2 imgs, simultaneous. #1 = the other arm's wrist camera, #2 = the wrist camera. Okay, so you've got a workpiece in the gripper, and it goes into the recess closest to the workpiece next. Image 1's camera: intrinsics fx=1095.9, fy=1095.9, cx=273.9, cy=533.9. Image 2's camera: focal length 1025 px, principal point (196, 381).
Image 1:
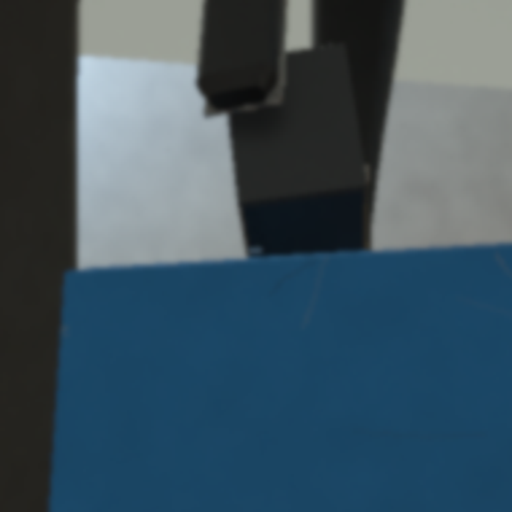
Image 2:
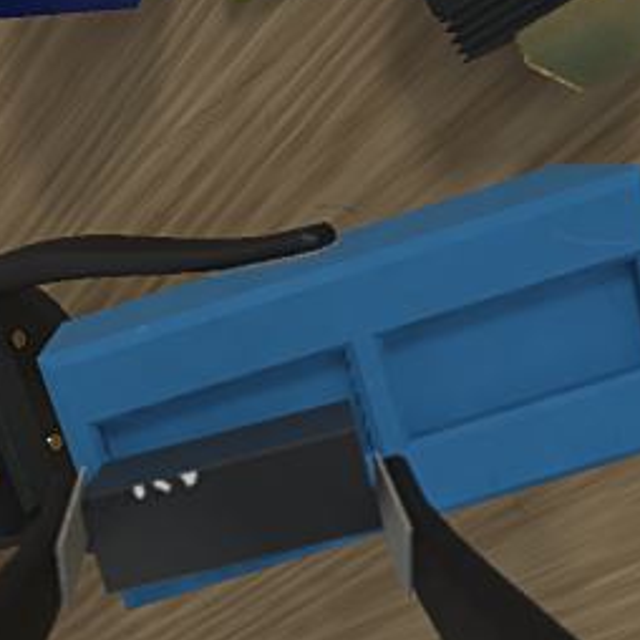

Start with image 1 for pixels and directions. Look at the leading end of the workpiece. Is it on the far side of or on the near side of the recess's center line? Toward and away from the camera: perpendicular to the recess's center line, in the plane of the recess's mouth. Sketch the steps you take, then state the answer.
Image 1: leading end at (310, 292), recess at (305, 389)
Image 2: leading end at (237, 474), recess at (237, 441)
Let g be the gap along the axis, d the offset away from image 1's camera, and s the offset to the right in image 1
s ≈ 1.3 mm
In image 1 it looks 13.5 mm out along the axis: 0.84 g - 0.54 d = 13.5
In image 2 it looks -1.3 mm across the axis (right is positive): 1.0 d + 0.1 s = -1.3
Solving: g = 15.2 mm, d = -1.4 mm
Answer: near side

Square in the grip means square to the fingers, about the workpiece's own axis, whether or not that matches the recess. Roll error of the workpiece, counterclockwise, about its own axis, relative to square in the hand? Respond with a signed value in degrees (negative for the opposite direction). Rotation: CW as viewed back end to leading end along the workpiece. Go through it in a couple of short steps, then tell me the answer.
Across its leading end, its midline runs from (256, 299) to (363, 285)
Square in the fingers, that would run from (259, 306) to (362, 279)
So it's rolled about 13° counterclockwise
Answer: 13

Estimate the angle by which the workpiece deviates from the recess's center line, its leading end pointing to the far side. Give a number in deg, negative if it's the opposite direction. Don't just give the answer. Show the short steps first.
Leading end at (310, 292)
20 mm back along its center line: (294, 175)
If it were straight, that would be at (304, 183)
The difference has a component of 9.3 px to the near side
At about 4.82 px/mm, that's 9.3 / 4.82 = 1.9 mm
Its back end leans asin(1.9 / 20) = 5° that way, so its leading end points to the far side
Answer: 5

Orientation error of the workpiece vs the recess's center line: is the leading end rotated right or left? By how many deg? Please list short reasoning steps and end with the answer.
Leading end at (310, 292)
20 mm back along its center line: (294, 175)
If it were straight, that would be at (304, 183)
The difference has a component of 9.8 px left
At about 6.76 px/mm, that's 9.8 / 6.76 = 1.4 mm
Its back end leans asin(1.4 / 20) = 4° that way, so its leading end points right
Answer: right, 4 degrees
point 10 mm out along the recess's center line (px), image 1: (302, 329)
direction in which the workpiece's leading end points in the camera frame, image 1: [0.11, 0.94, -0.33]
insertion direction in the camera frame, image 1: [0.03, 0.91, -0.42]
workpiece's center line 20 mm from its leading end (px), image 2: (229, 508)
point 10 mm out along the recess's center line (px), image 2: (240, 457)
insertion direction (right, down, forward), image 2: [-0.02, -0.21, 0.98]
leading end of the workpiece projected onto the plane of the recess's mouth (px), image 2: (232, 450)
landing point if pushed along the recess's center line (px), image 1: (315, 383)
